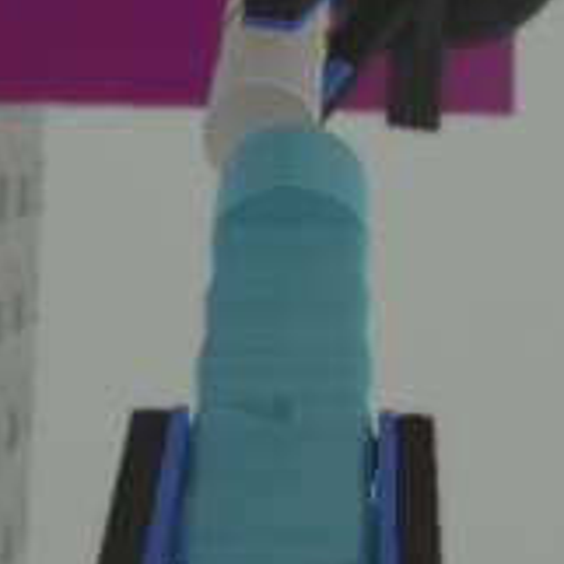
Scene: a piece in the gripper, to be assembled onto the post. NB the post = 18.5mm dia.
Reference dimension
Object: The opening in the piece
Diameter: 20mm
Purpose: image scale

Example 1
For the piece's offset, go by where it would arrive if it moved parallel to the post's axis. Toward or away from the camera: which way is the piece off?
Away from the camera

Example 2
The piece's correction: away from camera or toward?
Toward the camera.
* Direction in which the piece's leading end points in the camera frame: [-0.05, -0.44, 0.90]
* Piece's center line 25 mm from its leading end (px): (288, 284)
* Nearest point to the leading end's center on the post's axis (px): (255, 171)
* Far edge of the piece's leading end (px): (285, 249)
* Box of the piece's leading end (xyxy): [218, 122, 367, 249]

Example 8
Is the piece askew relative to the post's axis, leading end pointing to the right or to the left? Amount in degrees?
1° left

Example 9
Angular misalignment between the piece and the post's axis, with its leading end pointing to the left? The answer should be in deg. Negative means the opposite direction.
1
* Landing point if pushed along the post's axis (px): (295, 153)
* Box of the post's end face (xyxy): [203, 83, 318, 189]

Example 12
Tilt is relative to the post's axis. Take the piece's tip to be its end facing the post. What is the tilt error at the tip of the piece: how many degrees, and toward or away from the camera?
7° toward the camera

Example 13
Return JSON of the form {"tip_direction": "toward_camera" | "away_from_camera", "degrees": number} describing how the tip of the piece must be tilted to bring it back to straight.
{"tip_direction": "away_from_camera", "degrees": 7}
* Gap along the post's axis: 13.1 mm
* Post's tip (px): (260, 137)
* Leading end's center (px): (293, 187)
